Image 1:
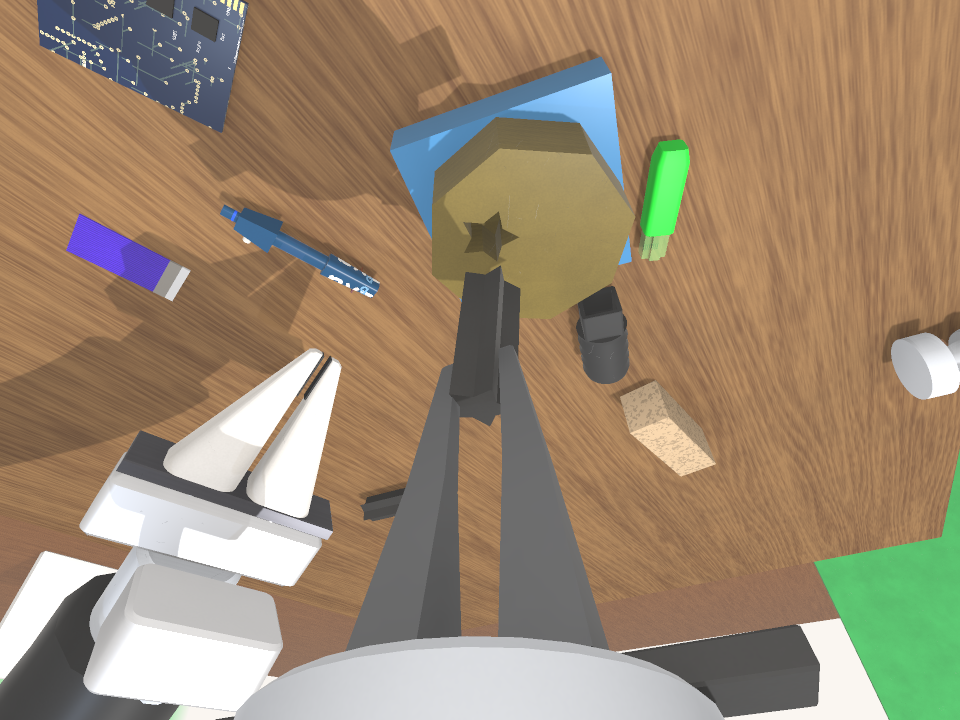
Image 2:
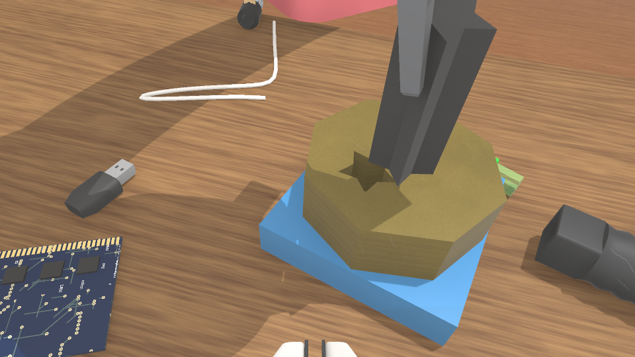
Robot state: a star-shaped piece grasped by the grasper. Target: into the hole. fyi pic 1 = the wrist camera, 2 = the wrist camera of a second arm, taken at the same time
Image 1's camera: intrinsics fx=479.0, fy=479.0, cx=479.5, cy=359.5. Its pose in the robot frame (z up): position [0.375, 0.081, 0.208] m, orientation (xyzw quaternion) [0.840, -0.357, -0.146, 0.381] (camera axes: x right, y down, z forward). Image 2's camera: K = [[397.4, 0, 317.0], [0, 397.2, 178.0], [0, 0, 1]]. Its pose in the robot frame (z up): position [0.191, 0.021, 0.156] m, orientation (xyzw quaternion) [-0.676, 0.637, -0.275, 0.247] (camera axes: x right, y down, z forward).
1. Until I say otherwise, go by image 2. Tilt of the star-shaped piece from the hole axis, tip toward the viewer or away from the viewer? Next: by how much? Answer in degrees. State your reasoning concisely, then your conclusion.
Tip at [401, 160]
50 mm back along its center line: [440, 36]
If it were straight, that would be at [440, 24]
The difference has a component of 10.4 px toward the viewer
At about 1.71 px/mm, that's 10.4 / 1.71 = 6.1 mm
Its tail end leans asin(6.1 / 50) = 7° that way, so its tip points away from the viewer
Final answer: Away, 7°
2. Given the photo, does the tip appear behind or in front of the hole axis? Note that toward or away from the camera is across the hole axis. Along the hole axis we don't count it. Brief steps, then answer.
Image 2: tip at [401, 160], hole at [368, 170]
Image 1: tip at [490, 286], hole at [488, 237]
Let g be the gap along the axis, d the offset away from image 2's camera, and s the offset to the right in image 2
s ≈ 10.9 mm
In image 2 it looks 5.9 mm out along the axis: 0.71 g + 0.7 d - 0.03 s = 5.9
In image 1 it looks 18.8 mm out along the axis: 0.56 g - 0.38 d + 0.74 s = 18.8
Solving: g = 14.9 mm, d = -6.2 mm
Final answer: In front
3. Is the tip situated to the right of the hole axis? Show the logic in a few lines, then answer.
Tip at [401, 160], hole at [368, 170]
Gap along the axis ≈ 15.0 mm
Pushed straight in, it lands at [393, 188]
Its miss has a component of 28.1 px to the right
Scale that way ≈ 2.59 px/mm
Offset = 28.1 / 2.59 = 10.8 mm
Final answer: Yes
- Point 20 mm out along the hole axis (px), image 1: [490, 268]
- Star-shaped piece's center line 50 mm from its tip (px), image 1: [481, 391]
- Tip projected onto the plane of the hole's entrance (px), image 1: [488, 263]
